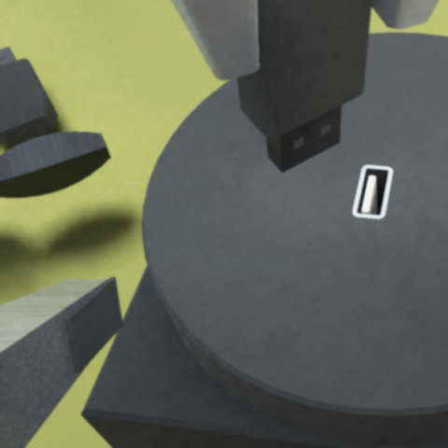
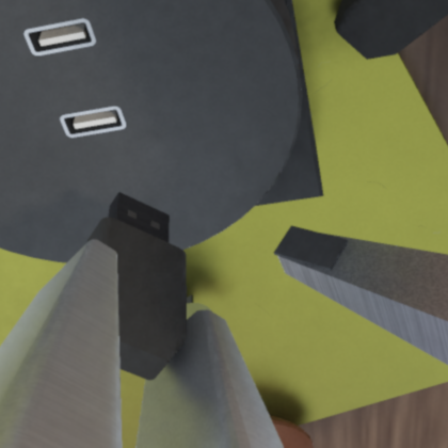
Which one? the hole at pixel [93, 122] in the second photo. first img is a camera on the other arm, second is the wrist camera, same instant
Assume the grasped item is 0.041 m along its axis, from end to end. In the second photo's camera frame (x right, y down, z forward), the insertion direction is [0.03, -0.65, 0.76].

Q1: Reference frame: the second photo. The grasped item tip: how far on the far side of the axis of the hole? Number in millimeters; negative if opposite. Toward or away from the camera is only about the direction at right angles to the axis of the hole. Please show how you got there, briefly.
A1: The second photo: tip at [139, 210], hole at [93, 122]
The first photo: tip at [304, 149], hole at [373, 191]
Let g be the gap along the axis, d the offset away from the second photo's camera, and s the offset to the right in the second photo
s ≈ 12.6 mm
In the second photo it looks 16.1 mm out along the axis: 0.63 g + 0.78 d - 0.04 s = 16.1
In the first photo it looks -11.3 mm across the axis (right is positive): -0.83 d - 0.55 s = -11.3
Solving: g = 19.8 mm, d = 5.3 mm
Final answer: +5.3
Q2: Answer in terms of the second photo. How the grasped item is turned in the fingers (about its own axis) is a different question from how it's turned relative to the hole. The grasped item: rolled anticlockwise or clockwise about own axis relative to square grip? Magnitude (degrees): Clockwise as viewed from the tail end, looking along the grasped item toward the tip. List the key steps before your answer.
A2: Across its tip, its midline runs from [113, 198] to [164, 221]
Square in the fingers, that would run from [116, 195] to [162, 225]
So it's rolled about 10° anticlockwise
Final answer: Anticlockwise, 10°
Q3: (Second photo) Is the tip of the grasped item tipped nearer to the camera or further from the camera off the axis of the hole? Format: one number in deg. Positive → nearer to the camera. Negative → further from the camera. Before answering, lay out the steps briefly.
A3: Tip at [139, 210]
30 mm back along its center line: [132, 312]
If it were straight, that would be at [127, 327]
The difference has a component of 14.5 px nearer to the camera
At about 3.52 px/mm, that's 14.5 / 3.52 = 4.1 mm
Its tail end leans asin(4.1 / 30) = 8° that way, so its tip points further from the camera
Final answer: -8
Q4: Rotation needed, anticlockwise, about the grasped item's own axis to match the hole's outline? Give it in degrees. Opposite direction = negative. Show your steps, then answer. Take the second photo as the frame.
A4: Across its tip, its midline runs from [113, 198] to [164, 221]
Matched to the hole, that would run from [111, 215] to [167, 205]
So it's rolled about 43° clockwise
Final answer: +43
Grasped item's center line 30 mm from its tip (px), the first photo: [302, 4]
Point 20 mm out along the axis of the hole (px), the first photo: [369, 117]
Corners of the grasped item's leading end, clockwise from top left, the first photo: [266, 156], [325, 127], [340, 143], [281, 174]
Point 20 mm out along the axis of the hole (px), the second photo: [81, 183]
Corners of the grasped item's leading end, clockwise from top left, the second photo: [119, 190], [170, 214], [159, 229], [108, 206]
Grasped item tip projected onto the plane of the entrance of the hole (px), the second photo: [146, 148]
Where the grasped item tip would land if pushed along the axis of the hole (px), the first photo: [316, 223]
